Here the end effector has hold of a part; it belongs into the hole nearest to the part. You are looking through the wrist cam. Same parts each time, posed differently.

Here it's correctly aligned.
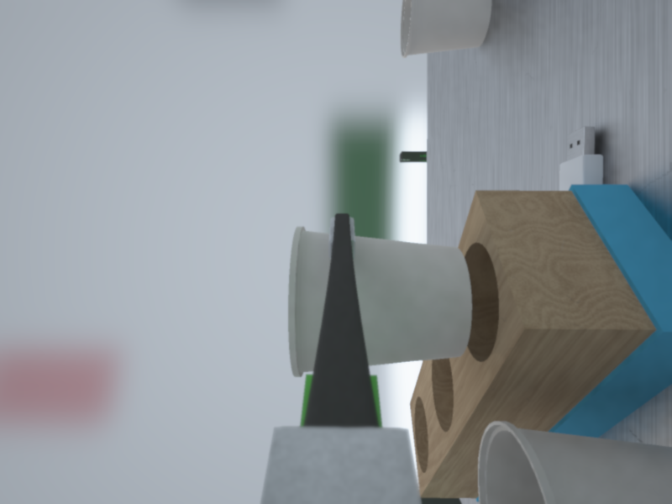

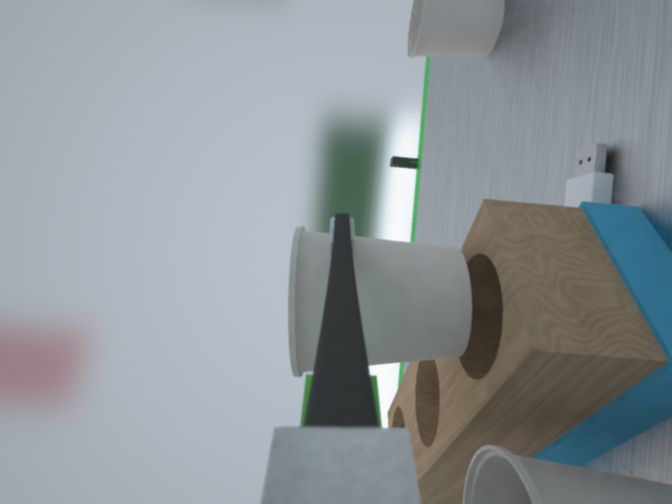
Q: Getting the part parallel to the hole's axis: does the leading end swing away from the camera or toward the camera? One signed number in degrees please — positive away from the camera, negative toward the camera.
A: +3
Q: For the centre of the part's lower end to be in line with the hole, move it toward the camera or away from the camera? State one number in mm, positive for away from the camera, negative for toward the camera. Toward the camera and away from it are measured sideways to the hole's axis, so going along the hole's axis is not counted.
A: -7
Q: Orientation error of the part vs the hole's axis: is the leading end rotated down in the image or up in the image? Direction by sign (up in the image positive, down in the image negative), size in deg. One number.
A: +4
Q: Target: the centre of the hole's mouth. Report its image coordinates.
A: [474, 315]
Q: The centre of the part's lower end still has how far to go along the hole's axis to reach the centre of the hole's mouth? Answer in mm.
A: 5 mm

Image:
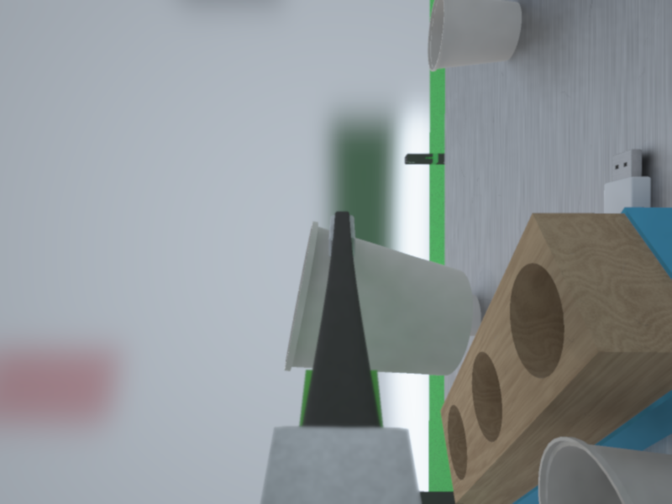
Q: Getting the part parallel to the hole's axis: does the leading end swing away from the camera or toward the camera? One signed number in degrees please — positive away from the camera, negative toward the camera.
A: -8
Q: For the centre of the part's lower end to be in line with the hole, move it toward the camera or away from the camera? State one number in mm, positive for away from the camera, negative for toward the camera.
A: +2
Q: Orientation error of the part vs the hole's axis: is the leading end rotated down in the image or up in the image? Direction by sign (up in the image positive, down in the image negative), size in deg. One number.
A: -10
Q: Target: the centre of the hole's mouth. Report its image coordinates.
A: [533, 319]
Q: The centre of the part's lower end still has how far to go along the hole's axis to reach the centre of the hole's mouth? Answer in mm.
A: 32 mm

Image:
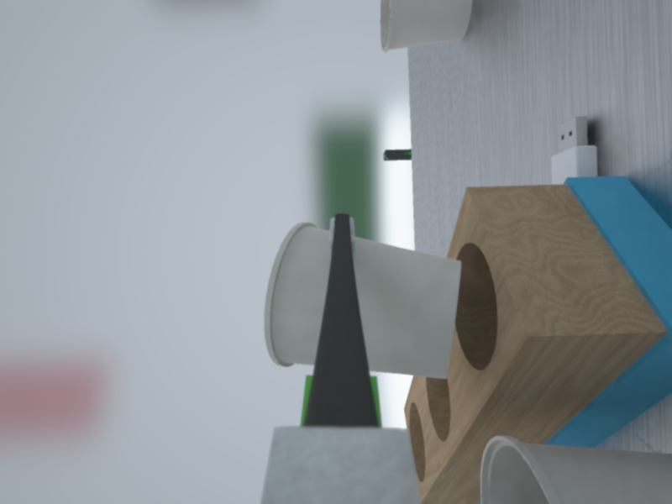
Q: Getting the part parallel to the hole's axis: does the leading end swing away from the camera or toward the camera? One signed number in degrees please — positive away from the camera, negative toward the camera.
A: +15
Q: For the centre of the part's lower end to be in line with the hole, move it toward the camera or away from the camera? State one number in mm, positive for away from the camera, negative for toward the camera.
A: 0
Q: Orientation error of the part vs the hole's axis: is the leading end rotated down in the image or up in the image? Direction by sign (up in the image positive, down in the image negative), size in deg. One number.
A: -12
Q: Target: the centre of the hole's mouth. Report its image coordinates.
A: [471, 305]
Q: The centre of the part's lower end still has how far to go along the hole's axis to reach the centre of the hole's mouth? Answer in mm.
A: 7 mm

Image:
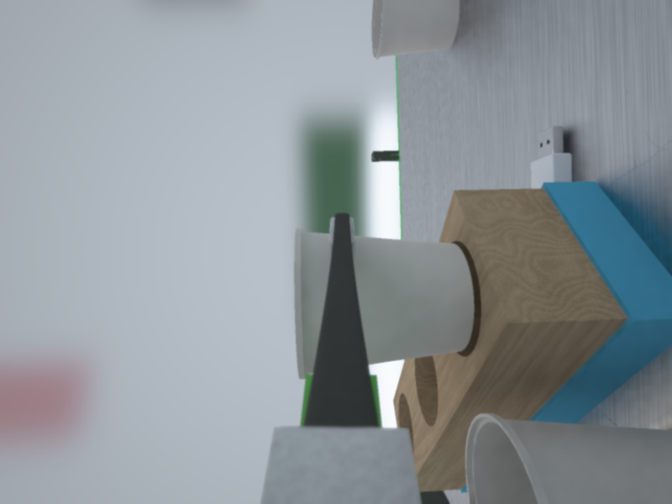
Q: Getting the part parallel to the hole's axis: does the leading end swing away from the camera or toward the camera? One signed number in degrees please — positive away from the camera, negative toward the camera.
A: 0
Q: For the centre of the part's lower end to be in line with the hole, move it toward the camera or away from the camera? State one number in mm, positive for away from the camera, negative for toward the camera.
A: +1
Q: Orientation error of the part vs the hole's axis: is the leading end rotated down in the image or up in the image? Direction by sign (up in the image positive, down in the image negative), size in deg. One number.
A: 0
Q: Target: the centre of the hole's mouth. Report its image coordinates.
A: [457, 297]
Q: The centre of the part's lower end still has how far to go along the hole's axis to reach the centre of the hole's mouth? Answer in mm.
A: 2 mm

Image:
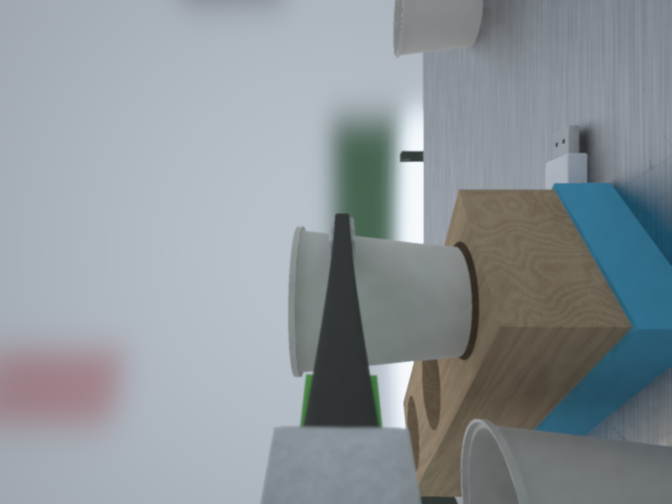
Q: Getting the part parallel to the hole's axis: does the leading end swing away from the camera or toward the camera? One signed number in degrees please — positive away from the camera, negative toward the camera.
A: 0
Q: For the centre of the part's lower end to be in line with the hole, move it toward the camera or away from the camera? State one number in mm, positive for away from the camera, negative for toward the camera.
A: +1
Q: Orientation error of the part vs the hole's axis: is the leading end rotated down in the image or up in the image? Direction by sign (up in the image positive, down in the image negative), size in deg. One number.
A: 0
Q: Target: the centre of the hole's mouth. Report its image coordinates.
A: [459, 299]
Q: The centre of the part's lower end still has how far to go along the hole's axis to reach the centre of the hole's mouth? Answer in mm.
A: 2 mm

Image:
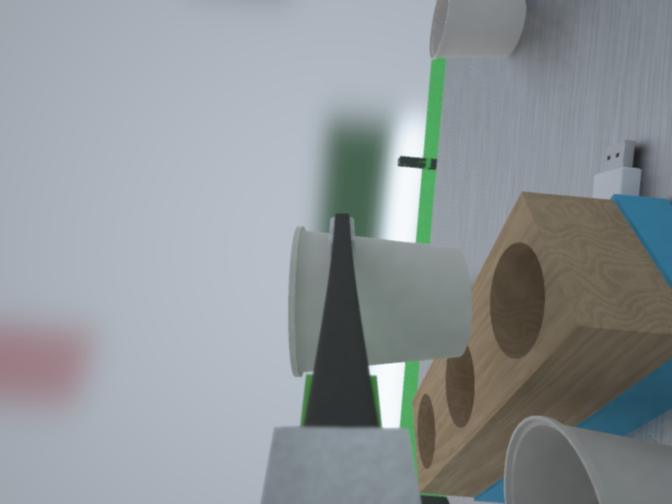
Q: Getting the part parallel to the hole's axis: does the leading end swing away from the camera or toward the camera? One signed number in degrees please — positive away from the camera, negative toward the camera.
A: +2
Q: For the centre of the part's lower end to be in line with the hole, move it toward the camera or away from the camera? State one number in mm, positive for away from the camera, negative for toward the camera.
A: +2
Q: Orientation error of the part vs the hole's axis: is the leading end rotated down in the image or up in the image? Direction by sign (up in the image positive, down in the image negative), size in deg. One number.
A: +5
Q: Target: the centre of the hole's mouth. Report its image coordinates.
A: [513, 299]
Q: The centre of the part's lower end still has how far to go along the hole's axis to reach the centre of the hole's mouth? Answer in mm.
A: 23 mm

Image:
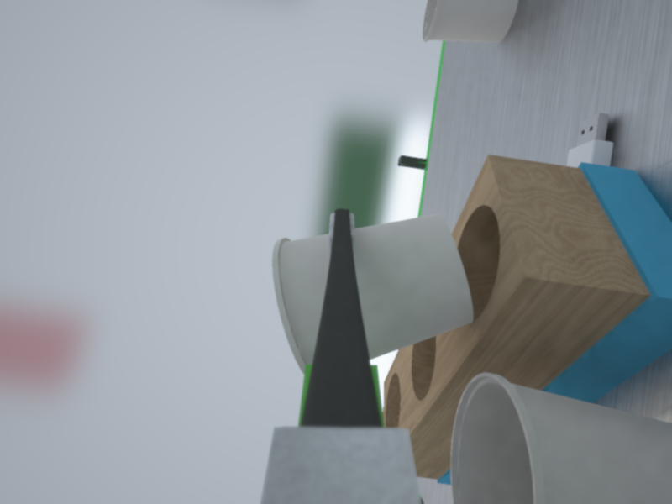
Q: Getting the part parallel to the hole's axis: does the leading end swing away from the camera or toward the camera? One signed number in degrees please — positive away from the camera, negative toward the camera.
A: +9
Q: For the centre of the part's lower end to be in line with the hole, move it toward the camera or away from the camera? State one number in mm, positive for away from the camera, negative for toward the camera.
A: +5
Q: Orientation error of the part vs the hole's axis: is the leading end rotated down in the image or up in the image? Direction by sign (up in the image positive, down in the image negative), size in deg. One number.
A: +24
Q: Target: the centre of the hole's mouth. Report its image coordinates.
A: [473, 263]
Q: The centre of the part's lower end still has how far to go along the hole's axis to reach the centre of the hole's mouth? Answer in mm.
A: 9 mm
